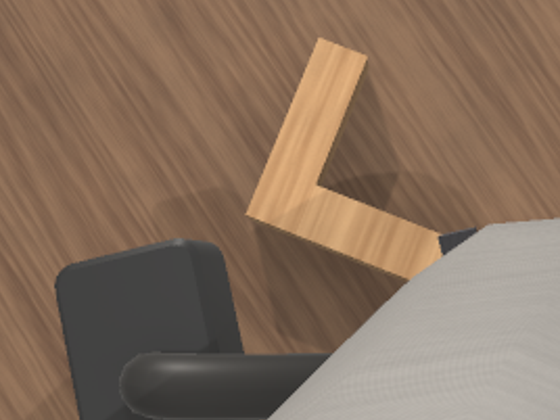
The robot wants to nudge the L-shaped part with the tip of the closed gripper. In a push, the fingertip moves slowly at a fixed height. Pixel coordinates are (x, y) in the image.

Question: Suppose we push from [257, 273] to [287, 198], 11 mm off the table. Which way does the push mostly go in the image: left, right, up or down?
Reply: up

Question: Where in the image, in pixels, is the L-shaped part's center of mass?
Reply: [344, 188]

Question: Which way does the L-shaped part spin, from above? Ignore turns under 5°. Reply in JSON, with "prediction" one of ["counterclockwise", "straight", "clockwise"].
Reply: {"prediction": "clockwise"}
